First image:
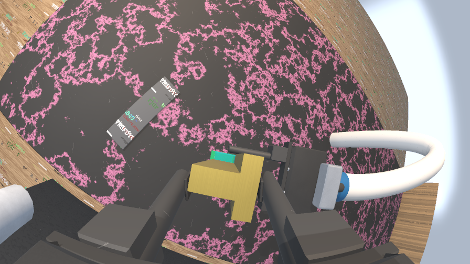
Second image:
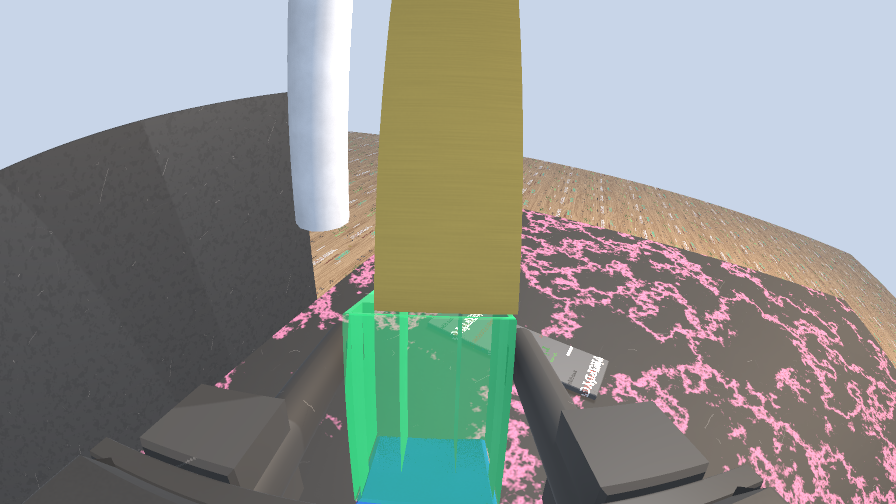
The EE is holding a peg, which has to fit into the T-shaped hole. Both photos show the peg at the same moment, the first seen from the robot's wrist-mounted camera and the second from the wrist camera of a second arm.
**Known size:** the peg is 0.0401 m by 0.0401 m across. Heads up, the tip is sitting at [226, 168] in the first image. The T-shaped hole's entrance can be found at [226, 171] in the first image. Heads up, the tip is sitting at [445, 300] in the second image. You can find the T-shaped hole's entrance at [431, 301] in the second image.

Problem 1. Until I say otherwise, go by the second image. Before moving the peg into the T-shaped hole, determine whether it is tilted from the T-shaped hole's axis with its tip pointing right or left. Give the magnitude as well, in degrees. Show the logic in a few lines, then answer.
Tip at [445, 300]
50 mm back along its center line: [450, 149]
If it were straight, that would be at [450, 149]
The difference has a component of 0.1 px right
At about 3.03 px/mm, that's 0.1 / 3.03 = 0.0 mm
Its back end leans asin(0.0 / 50) = 0° that way
Answer: 0°
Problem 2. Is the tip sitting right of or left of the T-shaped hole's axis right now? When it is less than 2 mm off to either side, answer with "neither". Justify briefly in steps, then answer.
Tip at [445, 300], T-shaped hole at [431, 301]
Gap along the axis ≈ 0.4 mm
Pushed straight in, it lands at [445, 301]
Its miss has a component of 13.9 px right
Scale that way ≈ 3.04 px/mm
Offset = 13.9 / 3.04 = 4.6 mm
Answer: Right
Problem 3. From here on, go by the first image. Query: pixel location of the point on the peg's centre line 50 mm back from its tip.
[225, 171]
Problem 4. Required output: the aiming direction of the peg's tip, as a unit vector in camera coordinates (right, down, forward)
[-0.03, 0.12, 0.99]
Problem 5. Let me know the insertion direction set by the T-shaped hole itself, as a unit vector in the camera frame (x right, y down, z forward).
[-0.03, 0.12, 0.99]
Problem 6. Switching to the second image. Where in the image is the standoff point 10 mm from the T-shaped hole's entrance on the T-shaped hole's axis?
[432, 271]
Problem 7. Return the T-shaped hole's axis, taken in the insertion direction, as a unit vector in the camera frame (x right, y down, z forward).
[-0.03, 1.00, 0.04]
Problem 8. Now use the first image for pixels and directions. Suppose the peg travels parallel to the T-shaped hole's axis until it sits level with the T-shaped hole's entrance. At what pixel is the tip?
[226, 168]
